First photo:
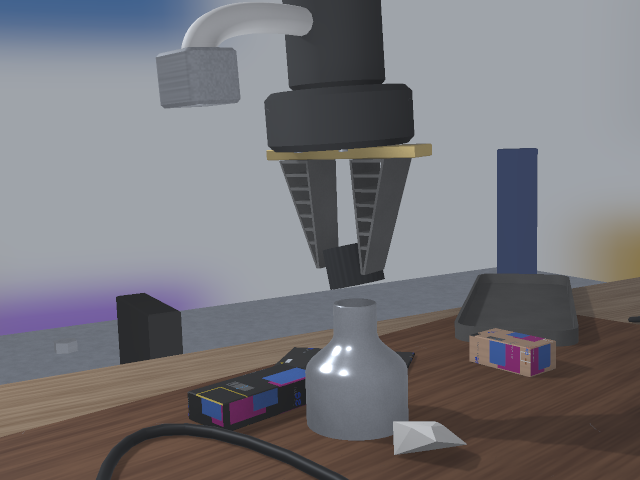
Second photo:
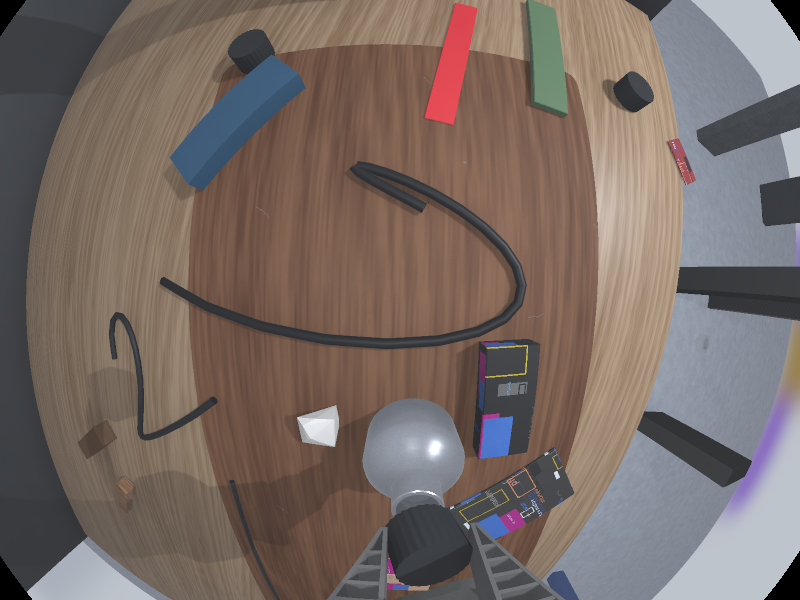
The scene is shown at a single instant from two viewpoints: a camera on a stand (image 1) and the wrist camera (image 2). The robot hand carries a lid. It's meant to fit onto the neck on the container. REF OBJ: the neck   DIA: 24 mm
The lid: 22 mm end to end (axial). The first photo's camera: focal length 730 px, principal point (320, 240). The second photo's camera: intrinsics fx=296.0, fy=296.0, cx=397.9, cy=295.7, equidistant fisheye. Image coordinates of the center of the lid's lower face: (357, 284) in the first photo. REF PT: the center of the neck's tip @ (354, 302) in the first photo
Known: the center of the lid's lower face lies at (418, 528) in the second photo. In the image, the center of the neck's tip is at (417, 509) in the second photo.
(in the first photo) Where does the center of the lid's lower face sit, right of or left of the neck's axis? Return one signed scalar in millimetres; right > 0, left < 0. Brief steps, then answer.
Leading end at (357, 284), neck at (354, 302)
Gap along the axis ≈ 9.8 mm
Pushed straight on, it lands at (358, 301)
Its miss has a component of 3.3 px right
Scale that way ≈ 1.82 px/mm
Offset = 3.3 / 1.82 = 1.8 mm
Answer: 1.8
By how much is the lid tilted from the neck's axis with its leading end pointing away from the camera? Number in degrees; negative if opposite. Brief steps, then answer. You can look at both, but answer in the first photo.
If it were straight, the lid would be seen about 80° from end-on
It's seen about 88° from end-on
Its back end leans 88 - 80 = 8° farther from the camera, so its leading end points closer to the camera
Answer: -8
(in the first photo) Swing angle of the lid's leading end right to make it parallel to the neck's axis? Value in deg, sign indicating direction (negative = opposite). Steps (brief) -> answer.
Leading end at (357, 284)
20 mm back along its center line: (350, 248)
If it were straight, that would be at (356, 248)
The difference has a component of 6.4 px left
At about 1.82 px/mm, that's 6.4 / 1.82 = 3.5 mm
Its back end leans asin(3.5 / 20) = 10° that way, so its leading end points right
Answer: -10
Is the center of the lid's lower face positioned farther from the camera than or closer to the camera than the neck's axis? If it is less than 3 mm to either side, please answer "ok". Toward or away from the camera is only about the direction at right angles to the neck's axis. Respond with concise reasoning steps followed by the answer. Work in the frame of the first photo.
The first photo: leading end at (357, 284), neck at (354, 302)
The second photo: leading end at (418, 528), neck at (417, 509)
Let g be the gap along the axis, d the offset away from the first photo's camera, and s the offset to the right in the first photo
s ≈ 1.8 mm
In the first photo it looks 10.0 mm out along the axis: 0.98 g + 0.21 d = 10.0
In the second photo it looks -0.3 mm across the axis (right is positive): 0.63 d - 0.77 s = -0.3
Solving: g = 9.8 mm, d = 1.7 mm
Answer: ok
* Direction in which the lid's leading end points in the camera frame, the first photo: [0.20, 0.98, -0.04]
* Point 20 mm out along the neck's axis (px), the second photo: (420, 542)
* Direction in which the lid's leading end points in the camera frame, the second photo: [-0.23, -0.05, 0.97]
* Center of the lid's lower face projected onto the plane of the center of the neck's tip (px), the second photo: (417, 513)
